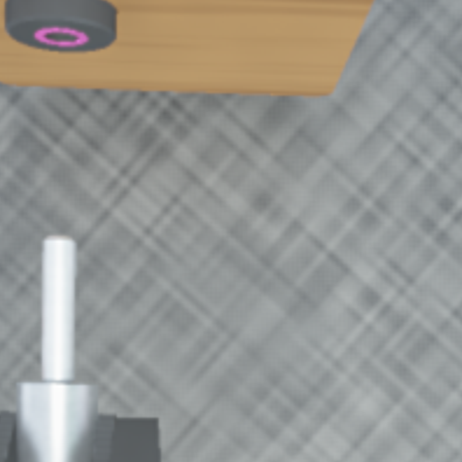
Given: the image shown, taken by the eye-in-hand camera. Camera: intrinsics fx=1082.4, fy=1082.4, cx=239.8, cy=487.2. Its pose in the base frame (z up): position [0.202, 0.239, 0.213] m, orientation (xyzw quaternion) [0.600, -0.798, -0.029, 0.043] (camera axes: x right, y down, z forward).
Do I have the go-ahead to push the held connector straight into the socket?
Yes. It's lined up and straight, so slide it straight in.
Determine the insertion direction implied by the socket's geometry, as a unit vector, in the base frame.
[0.95, -0.30, 0.00]
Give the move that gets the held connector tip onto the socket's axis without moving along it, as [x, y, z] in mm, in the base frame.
[0.0, 0.0, 0.1]
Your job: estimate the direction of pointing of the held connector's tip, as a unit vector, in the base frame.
[0.95, -0.30, 0.00]
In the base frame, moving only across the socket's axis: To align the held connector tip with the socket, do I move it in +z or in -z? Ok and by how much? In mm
+z, 0.1 mm
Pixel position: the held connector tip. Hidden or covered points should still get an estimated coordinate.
(59, 237)
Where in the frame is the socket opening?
(61, 36)
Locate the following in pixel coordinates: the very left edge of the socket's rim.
(43, 35)
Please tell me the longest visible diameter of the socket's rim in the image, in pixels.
35 px
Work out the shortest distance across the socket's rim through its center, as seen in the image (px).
11 px
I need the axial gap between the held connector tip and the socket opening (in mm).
23.7 mm
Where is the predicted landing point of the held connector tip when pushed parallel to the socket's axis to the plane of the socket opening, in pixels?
(61, 37)
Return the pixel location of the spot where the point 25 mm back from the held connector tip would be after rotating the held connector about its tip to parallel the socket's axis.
(57, 440)
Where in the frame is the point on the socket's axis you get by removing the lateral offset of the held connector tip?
(59, 237)
